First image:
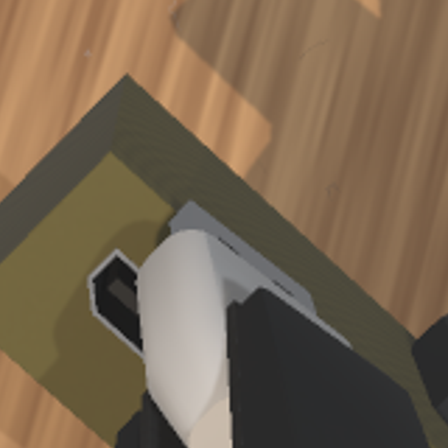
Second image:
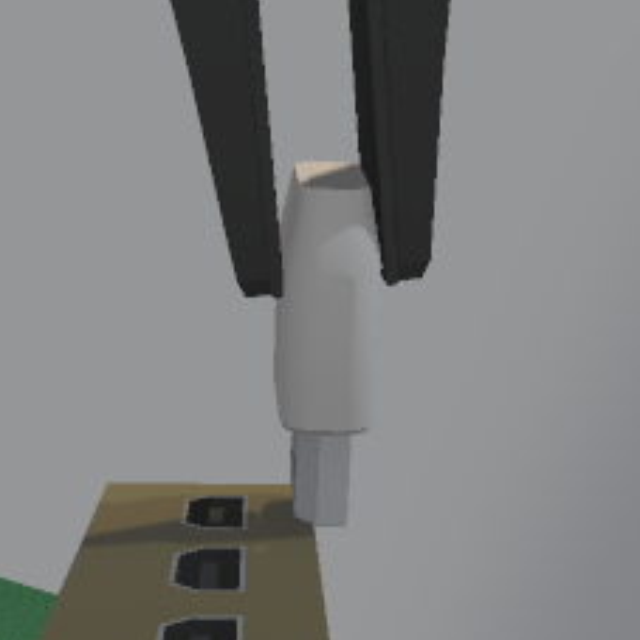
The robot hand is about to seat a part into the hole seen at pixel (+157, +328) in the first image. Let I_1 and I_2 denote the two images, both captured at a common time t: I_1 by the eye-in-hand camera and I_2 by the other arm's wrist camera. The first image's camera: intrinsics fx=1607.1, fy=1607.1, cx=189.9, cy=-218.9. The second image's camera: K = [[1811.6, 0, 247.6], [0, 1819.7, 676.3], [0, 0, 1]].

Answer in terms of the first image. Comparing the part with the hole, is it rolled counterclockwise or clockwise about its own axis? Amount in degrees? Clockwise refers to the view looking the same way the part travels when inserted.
counterclockwise, 2 deg
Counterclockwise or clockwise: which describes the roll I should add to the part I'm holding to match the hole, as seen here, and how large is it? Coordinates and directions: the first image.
Clockwise, 2°.
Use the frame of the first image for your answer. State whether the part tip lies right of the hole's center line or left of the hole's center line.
right
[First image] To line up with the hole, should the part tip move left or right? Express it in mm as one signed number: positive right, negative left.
-6
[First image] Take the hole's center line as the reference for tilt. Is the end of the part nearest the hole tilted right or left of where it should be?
left
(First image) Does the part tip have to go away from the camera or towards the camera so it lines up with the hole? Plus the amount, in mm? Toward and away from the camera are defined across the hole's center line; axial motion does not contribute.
away, 7 mm
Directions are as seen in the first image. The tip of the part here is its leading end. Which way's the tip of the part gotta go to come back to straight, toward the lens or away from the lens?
Away
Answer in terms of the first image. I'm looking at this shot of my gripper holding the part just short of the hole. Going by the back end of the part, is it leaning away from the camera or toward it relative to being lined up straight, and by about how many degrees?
Away from the camera, 4°
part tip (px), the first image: (233, 263)
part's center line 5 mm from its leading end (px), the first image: (239, 293)
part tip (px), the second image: (316, 501)
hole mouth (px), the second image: (215, 511)
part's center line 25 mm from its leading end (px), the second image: (328, 222)
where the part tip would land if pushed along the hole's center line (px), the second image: (316, 512)
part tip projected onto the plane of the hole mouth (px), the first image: (232, 258)
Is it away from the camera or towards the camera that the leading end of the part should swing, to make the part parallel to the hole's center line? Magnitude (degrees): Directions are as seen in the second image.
towards, 8 deg
